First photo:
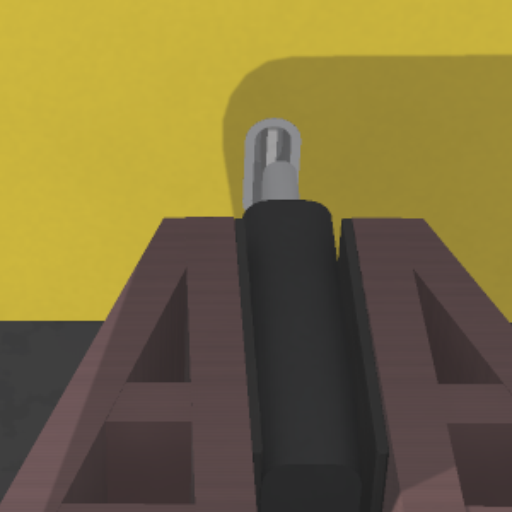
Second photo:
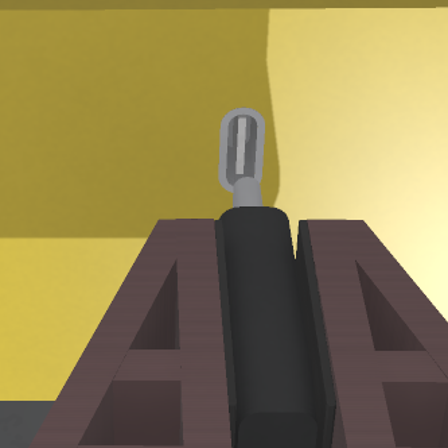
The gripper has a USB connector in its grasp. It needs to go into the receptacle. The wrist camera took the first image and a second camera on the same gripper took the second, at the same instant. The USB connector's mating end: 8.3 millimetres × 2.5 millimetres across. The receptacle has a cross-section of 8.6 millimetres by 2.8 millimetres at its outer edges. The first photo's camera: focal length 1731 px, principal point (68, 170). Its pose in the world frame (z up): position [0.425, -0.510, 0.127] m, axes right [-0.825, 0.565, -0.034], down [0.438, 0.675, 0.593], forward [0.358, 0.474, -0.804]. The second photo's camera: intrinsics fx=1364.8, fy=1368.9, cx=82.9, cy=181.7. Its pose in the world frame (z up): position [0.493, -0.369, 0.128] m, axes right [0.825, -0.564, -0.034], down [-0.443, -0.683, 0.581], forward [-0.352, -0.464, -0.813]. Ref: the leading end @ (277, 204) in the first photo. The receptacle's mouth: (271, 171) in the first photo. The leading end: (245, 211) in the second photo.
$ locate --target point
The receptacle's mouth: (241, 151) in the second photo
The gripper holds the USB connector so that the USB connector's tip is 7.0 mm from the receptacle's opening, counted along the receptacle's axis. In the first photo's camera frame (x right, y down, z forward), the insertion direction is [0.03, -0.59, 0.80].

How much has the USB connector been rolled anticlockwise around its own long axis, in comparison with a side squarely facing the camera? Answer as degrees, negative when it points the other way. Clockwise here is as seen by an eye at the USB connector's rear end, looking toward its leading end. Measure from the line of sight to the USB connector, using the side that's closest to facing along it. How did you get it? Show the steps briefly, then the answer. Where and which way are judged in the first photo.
Across its leading end, its midline runs from (260, 204) to (294, 204)
Square to the camera, that would run from (260, 205) to (294, 202)
So it's rolled about 7° clockwise
Answer: -7
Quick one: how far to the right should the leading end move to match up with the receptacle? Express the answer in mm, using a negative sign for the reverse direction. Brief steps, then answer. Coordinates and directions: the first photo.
Leading end at (277, 204), receptacle at (271, 171)
Gap along the axis ≈ 7.0 mm
Pushed straight in, it lands at (272, 149)
Its miss has a component of 3.0 px to the right
Scale that way ≈ 12.93 px/mm
Offset = 3.0 / 12.93 = 0.2 mm
Answer: -0.2
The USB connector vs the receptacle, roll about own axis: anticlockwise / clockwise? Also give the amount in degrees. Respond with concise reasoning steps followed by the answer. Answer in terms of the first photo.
Across its leading end, its midline runs from (260, 204) to (294, 204)
Matched to the receptacle, that would run from (260, 204) to (294, 204)
So it's rolled about 0°
Answer: 0°
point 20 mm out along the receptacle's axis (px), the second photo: (255, 283)
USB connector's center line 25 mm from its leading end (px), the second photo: (267, 400)
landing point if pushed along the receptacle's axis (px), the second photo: (240, 168)
